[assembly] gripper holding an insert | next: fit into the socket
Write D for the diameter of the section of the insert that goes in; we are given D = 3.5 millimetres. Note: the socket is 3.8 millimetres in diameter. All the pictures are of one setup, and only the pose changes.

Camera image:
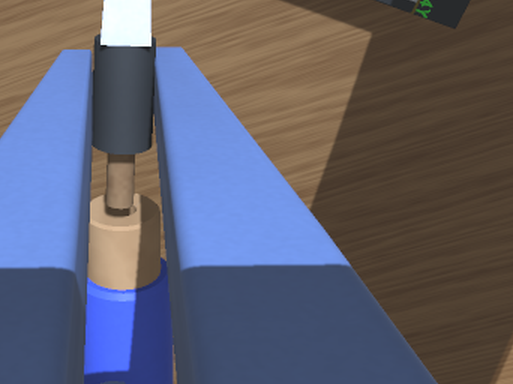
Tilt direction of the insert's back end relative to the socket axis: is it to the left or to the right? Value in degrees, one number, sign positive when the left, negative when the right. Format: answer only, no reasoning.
-3
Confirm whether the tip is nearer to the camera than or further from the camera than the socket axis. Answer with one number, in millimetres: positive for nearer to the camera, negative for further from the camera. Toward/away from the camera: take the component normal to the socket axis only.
3.9
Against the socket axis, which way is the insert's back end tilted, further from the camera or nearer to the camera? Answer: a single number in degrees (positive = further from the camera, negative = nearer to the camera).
9
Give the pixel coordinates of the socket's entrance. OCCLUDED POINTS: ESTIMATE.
[121, 208]

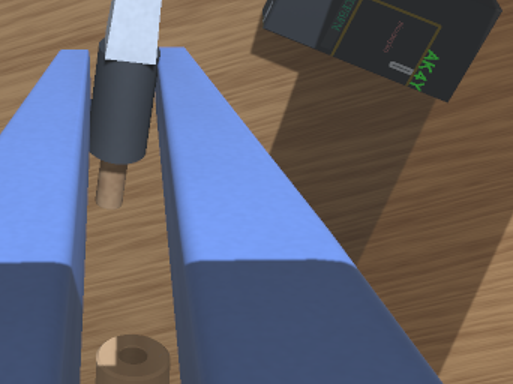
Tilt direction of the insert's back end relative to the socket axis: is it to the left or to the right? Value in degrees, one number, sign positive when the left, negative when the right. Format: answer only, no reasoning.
-6
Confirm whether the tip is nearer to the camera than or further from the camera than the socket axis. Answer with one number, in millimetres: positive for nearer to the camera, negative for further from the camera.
-0.1
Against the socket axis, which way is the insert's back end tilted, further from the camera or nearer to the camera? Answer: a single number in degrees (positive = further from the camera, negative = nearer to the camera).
0
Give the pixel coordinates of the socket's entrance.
[133, 354]

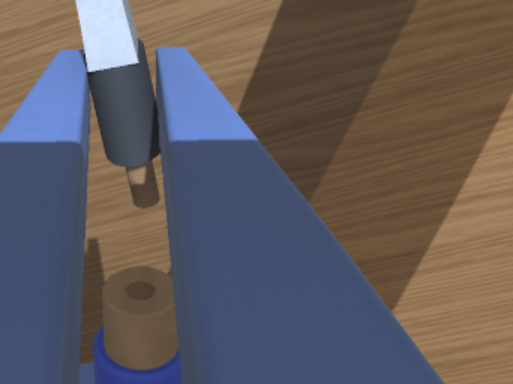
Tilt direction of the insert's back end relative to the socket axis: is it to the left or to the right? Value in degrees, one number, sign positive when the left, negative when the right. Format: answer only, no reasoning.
10
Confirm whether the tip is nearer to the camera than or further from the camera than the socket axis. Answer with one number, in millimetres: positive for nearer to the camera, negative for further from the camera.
-4.0
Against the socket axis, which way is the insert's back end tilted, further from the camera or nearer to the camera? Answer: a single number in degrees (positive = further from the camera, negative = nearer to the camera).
5
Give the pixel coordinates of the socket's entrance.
[140, 289]

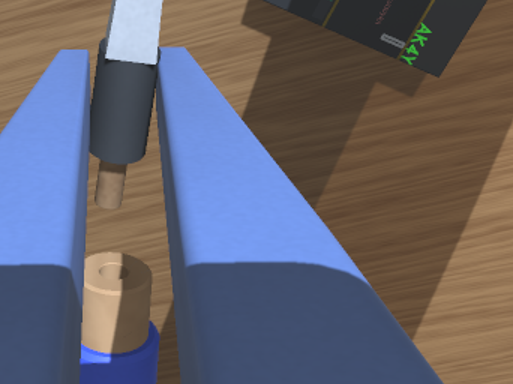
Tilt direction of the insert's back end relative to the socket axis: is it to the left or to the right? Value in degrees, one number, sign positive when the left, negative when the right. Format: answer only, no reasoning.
-5
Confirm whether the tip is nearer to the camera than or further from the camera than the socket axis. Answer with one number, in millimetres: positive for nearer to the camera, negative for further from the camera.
-1.3
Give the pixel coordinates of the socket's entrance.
[113, 271]

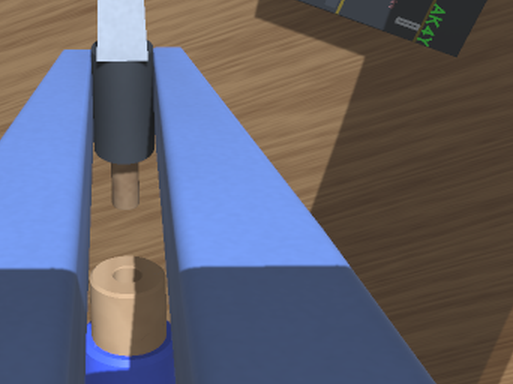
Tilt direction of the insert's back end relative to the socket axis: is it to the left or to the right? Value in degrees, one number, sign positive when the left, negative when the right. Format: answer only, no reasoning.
0
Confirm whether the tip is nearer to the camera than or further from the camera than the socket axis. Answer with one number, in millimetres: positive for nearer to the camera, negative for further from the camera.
0.0
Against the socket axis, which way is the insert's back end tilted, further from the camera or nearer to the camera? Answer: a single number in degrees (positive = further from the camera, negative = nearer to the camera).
0
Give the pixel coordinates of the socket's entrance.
[127, 274]

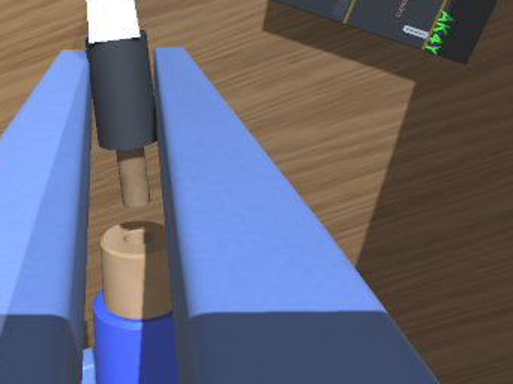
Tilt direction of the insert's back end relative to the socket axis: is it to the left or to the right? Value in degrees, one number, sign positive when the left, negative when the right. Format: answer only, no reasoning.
5
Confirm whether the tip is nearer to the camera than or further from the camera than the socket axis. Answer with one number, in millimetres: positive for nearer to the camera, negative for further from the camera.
3.9
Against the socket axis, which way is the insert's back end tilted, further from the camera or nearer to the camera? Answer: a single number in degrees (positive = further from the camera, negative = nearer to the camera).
10
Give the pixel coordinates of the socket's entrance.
[138, 237]

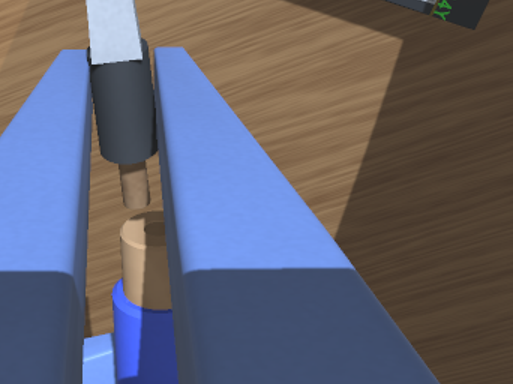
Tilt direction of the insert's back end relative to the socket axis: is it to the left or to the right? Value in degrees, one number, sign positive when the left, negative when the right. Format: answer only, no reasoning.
4
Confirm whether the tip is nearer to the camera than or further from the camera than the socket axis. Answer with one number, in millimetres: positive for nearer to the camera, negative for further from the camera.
0.6
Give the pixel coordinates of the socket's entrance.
[158, 227]
